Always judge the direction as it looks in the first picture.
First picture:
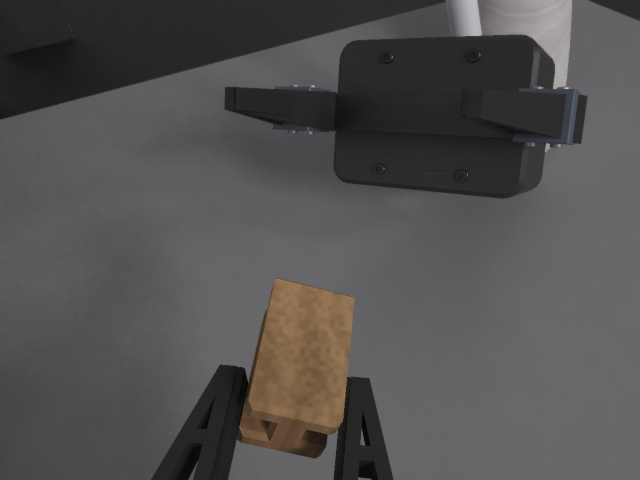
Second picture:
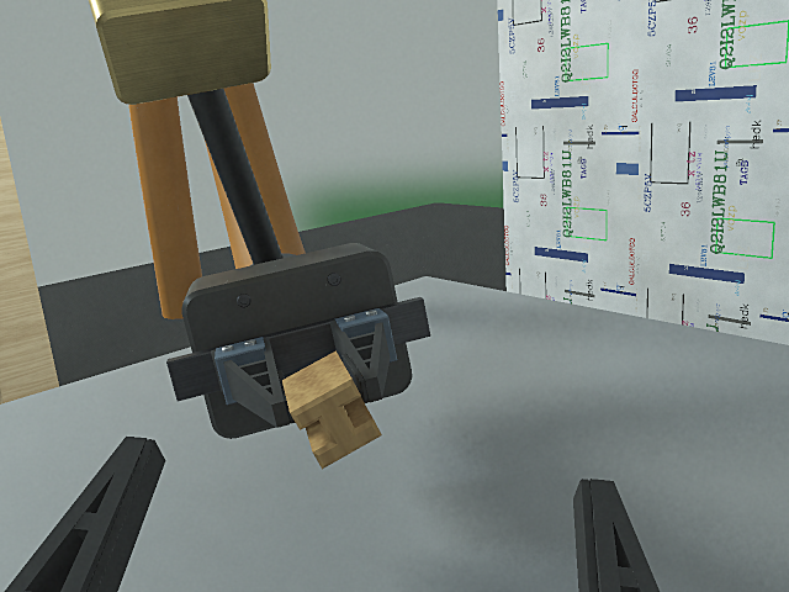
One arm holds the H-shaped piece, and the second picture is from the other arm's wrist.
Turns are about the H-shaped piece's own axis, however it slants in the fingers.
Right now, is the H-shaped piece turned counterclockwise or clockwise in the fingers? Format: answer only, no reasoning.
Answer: Clockwise
